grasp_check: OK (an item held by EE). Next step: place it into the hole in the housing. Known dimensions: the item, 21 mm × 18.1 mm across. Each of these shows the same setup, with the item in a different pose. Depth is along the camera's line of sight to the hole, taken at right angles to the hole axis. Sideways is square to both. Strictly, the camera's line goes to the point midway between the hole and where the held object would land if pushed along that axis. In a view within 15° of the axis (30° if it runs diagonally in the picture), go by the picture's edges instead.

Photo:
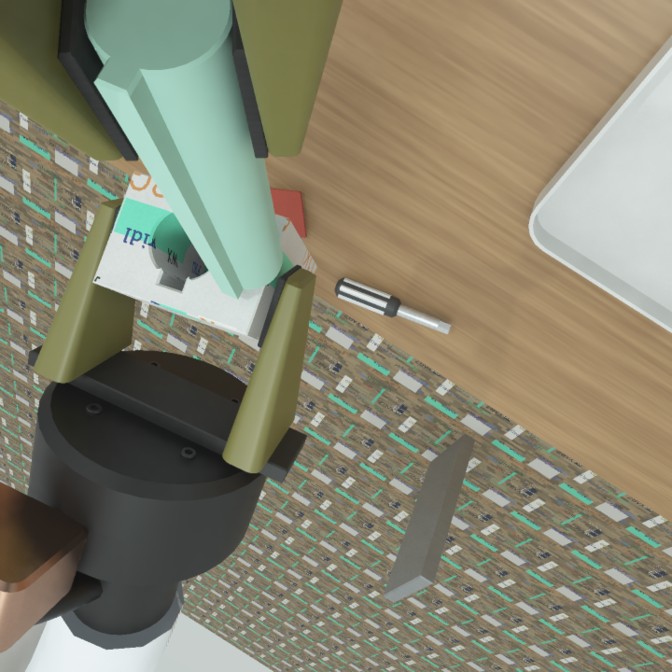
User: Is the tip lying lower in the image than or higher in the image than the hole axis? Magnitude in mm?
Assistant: 5.4 mm lower
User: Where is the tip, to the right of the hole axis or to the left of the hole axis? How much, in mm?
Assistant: 19.0 mm right
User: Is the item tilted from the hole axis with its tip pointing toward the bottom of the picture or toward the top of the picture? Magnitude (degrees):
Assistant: 6° down
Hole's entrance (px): (185, 243)

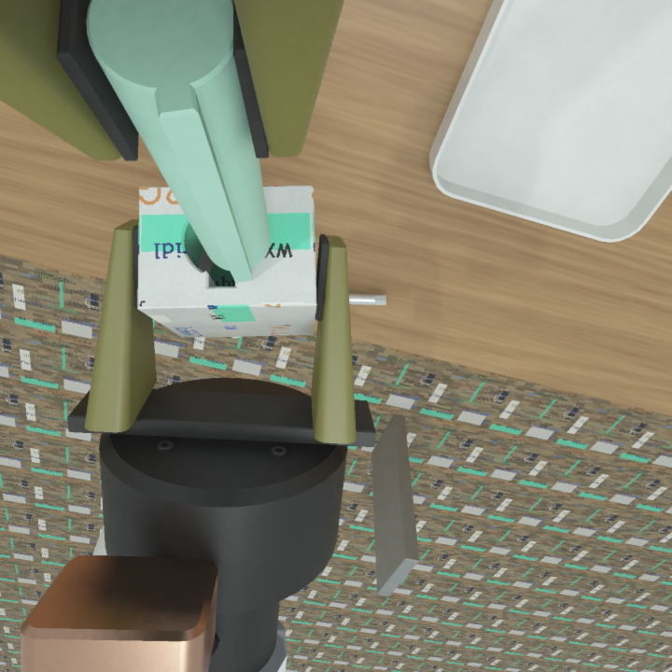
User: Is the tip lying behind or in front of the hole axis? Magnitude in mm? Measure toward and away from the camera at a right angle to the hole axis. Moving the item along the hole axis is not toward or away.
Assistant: 2.0 mm in front
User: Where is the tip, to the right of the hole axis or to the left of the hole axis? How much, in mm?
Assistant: 3.9 mm right
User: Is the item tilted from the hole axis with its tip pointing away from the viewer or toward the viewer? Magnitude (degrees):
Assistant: 1° away
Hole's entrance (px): (221, 239)

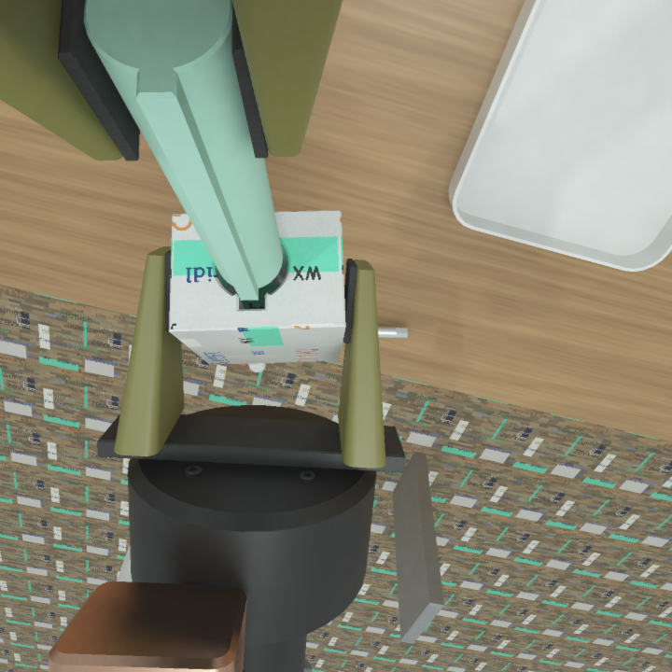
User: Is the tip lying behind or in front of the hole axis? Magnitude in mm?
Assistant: 0.0 mm
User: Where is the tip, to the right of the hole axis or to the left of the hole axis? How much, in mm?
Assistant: 0.0 mm
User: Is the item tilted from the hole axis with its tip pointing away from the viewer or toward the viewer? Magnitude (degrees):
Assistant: 0°
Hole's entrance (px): (251, 262)

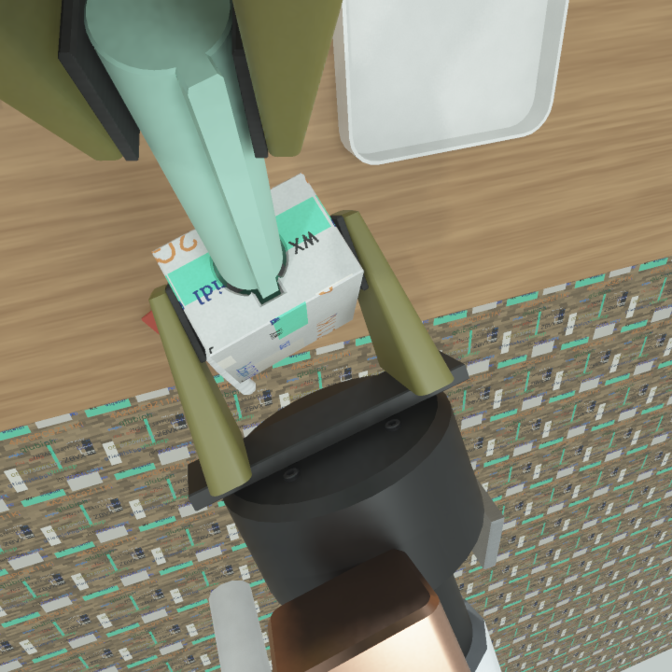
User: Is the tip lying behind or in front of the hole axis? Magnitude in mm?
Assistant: 0.9 mm in front
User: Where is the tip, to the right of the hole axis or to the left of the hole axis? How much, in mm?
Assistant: 0.1 mm right
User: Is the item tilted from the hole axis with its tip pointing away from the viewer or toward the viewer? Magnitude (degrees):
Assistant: 0°
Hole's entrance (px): (249, 258)
